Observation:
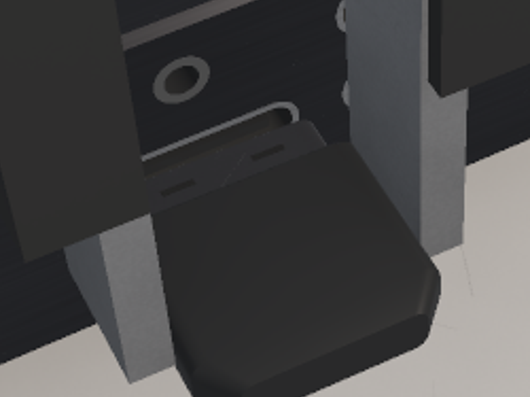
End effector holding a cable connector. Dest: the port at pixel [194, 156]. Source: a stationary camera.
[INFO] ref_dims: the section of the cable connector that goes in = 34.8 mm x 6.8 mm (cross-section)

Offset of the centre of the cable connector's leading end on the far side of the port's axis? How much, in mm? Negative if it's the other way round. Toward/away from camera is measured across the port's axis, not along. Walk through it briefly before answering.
Leading end at (214, 167), port at (194, 156)
Gap along the axis ≈ 10.7 mm
Pushed straight in, it lands at (187, 122)
Its miss has a component of 32.6 px toward the camera
Scale that way ≈ 3.91 px/mm
Offset = 32.6 / 3.91 = 8.3 mm
Final answer: -8.3
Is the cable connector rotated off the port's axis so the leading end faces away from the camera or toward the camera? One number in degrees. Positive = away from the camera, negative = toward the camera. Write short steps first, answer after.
If it were straight, the cable connector would be seen about 52° from end-on
It's seen about 51° from end-on
Its rear end leans 52 - 51 = 1° toward the camera, so its leading end points away from the camera
Final answer: 1
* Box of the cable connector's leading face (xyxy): [110, 114, 313, 220]
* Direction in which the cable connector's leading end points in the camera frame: [-0.48, -0.69, 0.55]
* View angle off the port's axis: 51 degrees
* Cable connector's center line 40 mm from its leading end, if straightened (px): (326, 349)
